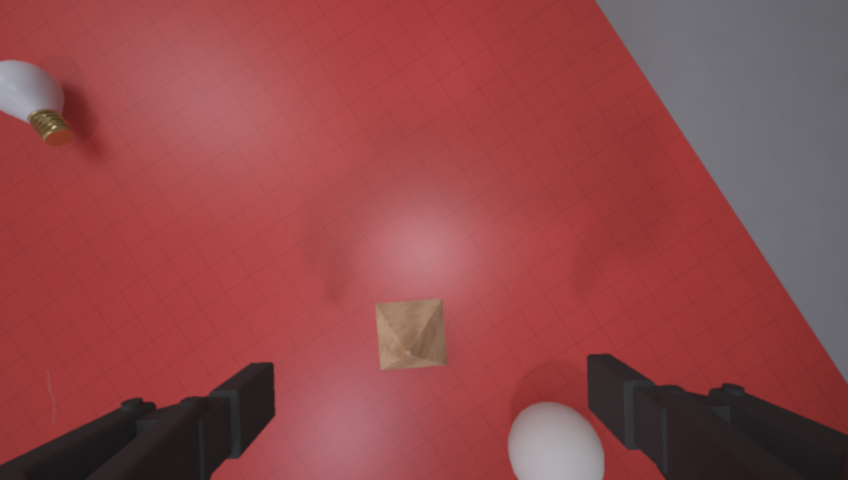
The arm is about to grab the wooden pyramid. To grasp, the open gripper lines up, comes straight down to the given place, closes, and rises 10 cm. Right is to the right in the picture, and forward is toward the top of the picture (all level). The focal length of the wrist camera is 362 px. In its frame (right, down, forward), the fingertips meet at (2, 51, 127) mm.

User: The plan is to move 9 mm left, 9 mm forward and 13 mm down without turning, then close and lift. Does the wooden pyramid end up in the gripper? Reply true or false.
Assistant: false

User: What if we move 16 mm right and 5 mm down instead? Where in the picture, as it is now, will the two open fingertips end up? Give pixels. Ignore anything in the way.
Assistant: (324, 383) and (623, 376)

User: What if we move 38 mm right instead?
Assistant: (383, 389) and (695, 382)

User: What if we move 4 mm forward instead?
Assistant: (275, 378) and (586, 370)

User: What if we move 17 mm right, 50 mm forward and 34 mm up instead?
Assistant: (287, 251) and (714, 240)
